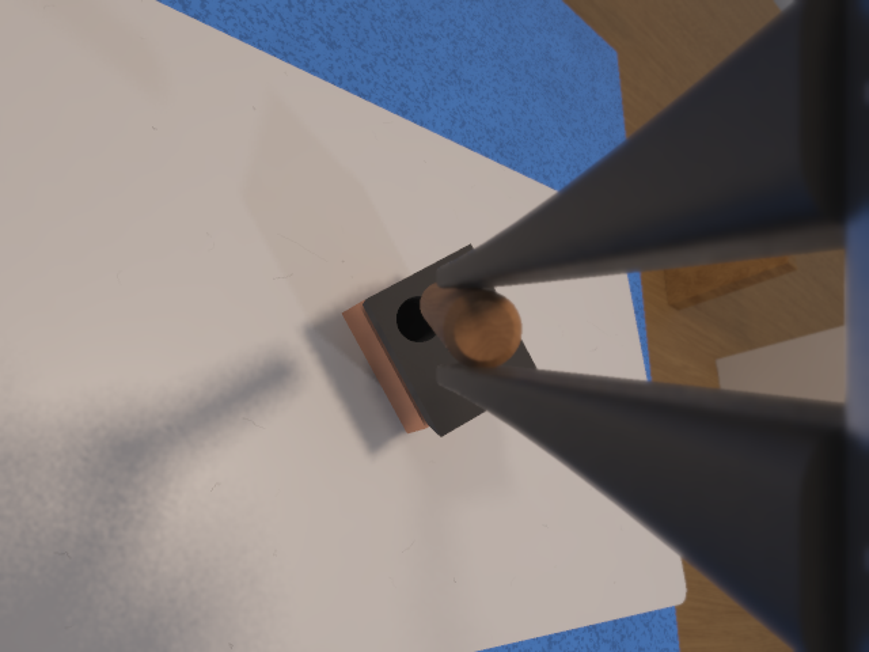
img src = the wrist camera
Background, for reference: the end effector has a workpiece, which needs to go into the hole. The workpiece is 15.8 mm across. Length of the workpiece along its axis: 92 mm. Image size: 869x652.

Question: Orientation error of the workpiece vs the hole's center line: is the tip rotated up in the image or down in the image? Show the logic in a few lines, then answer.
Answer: Tip at (442, 304)
50 mm back along its center line: (459, 314)
If it were straight, that would be at (474, 293)
The difference has a component of 21.8 px down in the image
At about 3.79 px/mm, that's 21.8 / 3.79 = 5.8 mm
Its rear end leans asin(5.8 / 50) = 7° that way, so its tip points up in the image
So: Up

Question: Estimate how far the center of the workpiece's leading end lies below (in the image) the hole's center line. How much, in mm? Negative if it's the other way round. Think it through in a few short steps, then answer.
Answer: Tip at (442, 304), hole at (419, 319)
Gap along the axis ≈ 42.9 mm
Pushed straight in, it lands at (425, 310)
Its miss has a component of 9.0 px up in the image
Scale that way ≈ 2.4 px/mm
Offset = 9.0 / 2.4 = 3.8 mm
So: -3.8

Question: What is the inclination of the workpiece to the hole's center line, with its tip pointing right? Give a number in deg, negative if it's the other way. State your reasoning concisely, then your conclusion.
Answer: Tip at (442, 304)
50 mm back along its center line: (459, 314)
If it were straight, that would be at (474, 293)
The difference has a component of 14.7 px left
At about 3.71 px/mm, that's 14.7 / 3.71 = 4.0 mm
Its rear end leans asin(4.0 / 50) = 5° that way, so its tip points right
So: 5

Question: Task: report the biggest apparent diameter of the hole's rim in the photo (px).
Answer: 46

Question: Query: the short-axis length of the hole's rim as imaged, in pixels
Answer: 45

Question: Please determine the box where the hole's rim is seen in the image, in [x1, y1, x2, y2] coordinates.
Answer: [396, 296, 441, 342]

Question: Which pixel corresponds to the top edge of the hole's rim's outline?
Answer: (419, 296)

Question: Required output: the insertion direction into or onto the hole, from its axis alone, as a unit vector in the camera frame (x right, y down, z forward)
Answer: [-0.16, 0.02, 0.99]

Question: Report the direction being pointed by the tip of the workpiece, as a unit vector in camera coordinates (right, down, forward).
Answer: [-0.08, -0.09, 0.99]

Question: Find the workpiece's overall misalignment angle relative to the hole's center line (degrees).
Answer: 8
